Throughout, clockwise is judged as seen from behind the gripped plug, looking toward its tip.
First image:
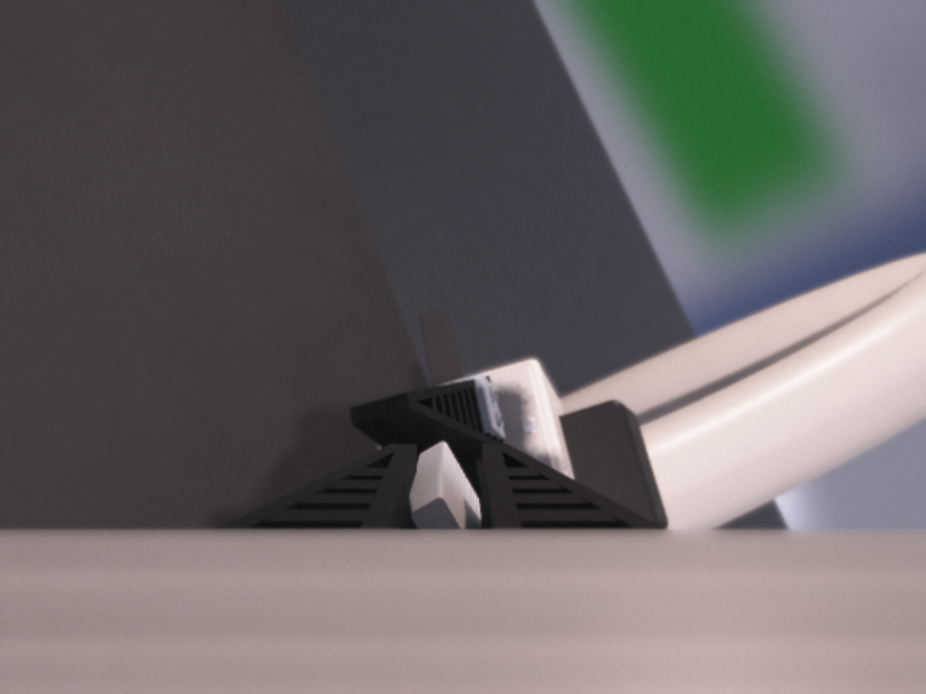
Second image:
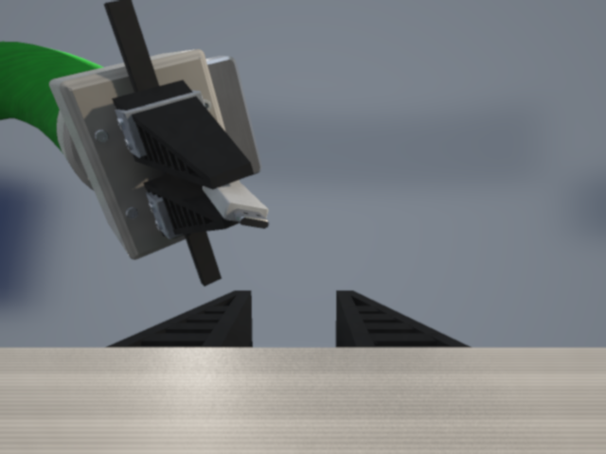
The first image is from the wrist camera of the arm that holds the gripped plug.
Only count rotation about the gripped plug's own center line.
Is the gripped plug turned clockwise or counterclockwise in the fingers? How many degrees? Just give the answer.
Counterclockwise, 30°

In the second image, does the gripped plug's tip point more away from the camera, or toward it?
Toward
